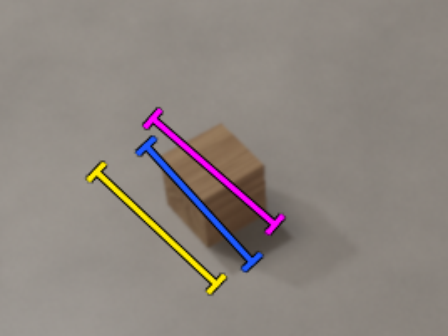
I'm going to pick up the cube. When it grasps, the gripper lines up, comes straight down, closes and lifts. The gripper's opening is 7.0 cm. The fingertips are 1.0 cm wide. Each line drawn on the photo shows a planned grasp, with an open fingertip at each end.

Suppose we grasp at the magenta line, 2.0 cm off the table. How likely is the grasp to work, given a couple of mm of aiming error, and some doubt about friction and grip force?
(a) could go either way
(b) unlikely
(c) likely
c
